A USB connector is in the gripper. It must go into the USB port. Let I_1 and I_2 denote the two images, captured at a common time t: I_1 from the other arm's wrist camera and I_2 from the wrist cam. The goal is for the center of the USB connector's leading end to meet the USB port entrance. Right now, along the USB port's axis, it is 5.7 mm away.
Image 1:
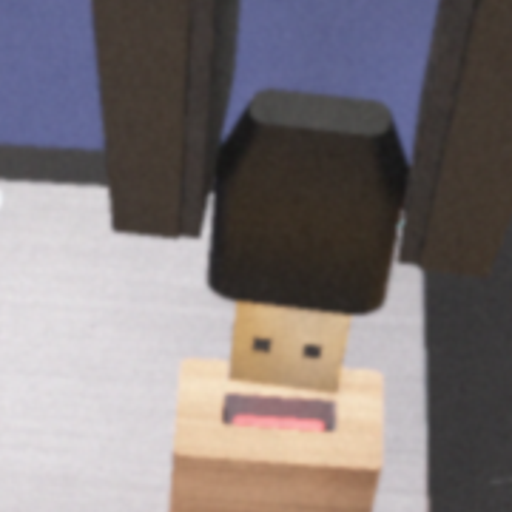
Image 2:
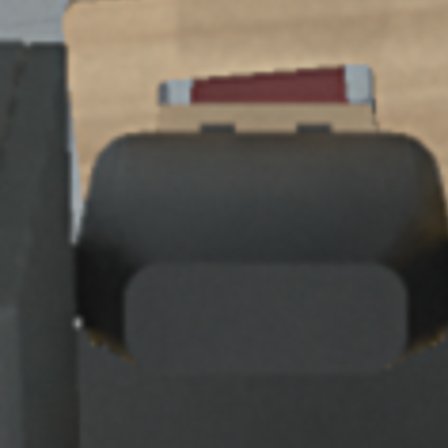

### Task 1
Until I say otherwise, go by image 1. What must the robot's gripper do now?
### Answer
Roll the USB connector 5 deg anticlockwise, as seen from its tail end. Then guide it straight in.

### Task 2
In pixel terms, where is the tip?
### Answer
(283, 374)

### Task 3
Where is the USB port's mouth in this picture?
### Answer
(279, 412)

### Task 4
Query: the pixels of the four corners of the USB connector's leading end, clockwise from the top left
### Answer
(231, 353), (341, 367), (337, 396), (225, 381)

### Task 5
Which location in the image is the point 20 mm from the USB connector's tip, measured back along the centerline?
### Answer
(305, 220)

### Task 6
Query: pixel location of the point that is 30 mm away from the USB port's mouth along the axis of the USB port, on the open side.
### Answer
(311, 182)

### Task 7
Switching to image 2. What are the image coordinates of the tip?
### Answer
(265, 141)

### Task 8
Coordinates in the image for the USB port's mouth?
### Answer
(267, 114)

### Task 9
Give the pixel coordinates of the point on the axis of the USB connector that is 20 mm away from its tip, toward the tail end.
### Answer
(265, 243)

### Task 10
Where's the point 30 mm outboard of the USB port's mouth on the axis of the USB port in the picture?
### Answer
(268, 266)

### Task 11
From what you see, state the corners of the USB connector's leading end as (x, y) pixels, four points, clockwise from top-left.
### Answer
(159, 102), (372, 103), (371, 180), (160, 180)

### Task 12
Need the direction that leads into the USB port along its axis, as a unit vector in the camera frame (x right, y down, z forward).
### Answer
[0.00, -0.30, 0.95]

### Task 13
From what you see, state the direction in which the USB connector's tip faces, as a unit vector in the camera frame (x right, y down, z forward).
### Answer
[0.00, -0.30, 0.95]

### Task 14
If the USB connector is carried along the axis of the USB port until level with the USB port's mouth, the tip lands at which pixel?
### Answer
(265, 117)

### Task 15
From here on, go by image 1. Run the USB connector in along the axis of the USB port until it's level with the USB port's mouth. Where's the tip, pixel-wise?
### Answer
(278, 413)

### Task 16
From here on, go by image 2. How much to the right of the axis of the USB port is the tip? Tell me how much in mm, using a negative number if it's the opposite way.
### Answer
0
